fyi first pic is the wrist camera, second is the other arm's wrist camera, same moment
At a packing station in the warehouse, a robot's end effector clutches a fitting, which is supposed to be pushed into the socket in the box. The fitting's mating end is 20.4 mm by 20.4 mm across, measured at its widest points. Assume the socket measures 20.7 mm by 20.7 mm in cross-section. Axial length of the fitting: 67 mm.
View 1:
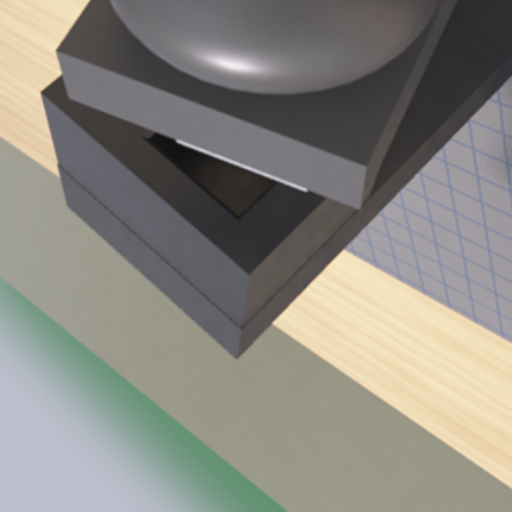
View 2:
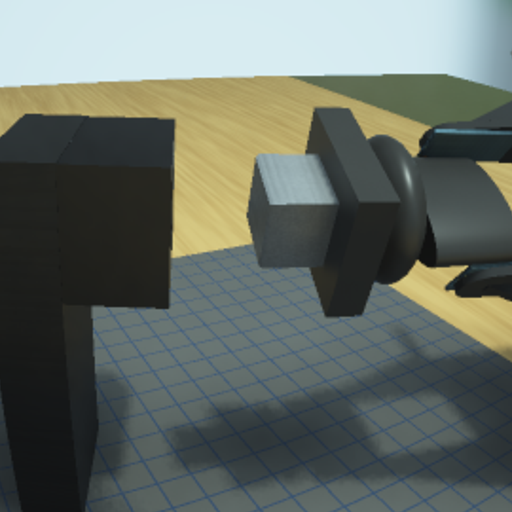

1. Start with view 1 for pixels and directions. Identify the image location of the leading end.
[270, 115]
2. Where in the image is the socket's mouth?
[235, 134]
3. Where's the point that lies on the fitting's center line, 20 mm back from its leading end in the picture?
[270, 28]
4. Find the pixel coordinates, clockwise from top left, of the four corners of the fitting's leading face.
[238, 46], [355, 88], [304, 190], [182, 143]
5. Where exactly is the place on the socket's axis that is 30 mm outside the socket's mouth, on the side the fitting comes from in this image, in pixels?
[243, 32]
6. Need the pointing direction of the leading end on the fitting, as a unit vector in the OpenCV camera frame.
[0.00, 0.48, 0.88]
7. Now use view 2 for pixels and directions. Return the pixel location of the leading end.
[257, 210]
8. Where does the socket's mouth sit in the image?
[172, 208]
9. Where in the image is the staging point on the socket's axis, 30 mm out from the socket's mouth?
[285, 210]
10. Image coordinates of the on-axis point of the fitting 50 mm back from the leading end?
[436, 207]
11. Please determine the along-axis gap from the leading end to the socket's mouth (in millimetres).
21.3 mm
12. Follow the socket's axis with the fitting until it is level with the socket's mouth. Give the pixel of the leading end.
[171, 208]
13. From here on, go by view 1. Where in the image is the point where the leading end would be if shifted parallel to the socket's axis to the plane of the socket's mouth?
[260, 180]
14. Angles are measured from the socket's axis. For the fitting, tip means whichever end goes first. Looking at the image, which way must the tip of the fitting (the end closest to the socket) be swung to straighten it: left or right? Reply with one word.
left
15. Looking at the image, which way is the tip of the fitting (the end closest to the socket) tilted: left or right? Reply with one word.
right
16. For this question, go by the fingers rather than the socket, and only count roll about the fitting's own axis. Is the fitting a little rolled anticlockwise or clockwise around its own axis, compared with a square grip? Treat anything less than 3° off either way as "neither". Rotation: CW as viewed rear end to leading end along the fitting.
clockwise
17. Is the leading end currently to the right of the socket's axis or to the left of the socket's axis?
right
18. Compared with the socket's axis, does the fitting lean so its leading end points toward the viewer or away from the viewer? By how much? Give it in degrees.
toward, 4°
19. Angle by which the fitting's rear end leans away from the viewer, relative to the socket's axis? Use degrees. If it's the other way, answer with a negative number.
+4
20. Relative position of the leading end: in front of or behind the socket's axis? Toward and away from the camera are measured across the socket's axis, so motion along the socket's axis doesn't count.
in front
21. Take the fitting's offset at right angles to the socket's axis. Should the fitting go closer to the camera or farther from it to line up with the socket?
Farther
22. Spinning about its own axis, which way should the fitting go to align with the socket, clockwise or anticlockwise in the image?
It should go clockwise.
